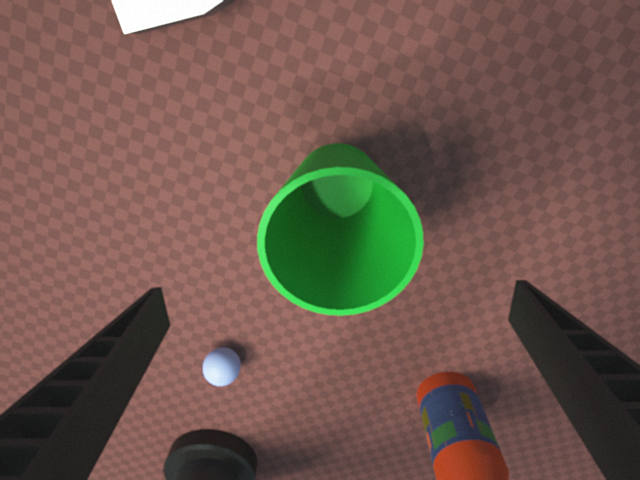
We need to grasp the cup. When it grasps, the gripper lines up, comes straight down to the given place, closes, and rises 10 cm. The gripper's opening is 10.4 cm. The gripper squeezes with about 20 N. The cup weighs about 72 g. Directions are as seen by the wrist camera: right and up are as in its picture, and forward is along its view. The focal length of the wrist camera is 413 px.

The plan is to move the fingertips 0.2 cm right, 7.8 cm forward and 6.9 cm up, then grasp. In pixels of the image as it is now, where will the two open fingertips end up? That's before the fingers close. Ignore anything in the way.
(228, 141) and (441, 134)

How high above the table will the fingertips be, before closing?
7.2 cm

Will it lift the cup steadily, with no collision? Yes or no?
No
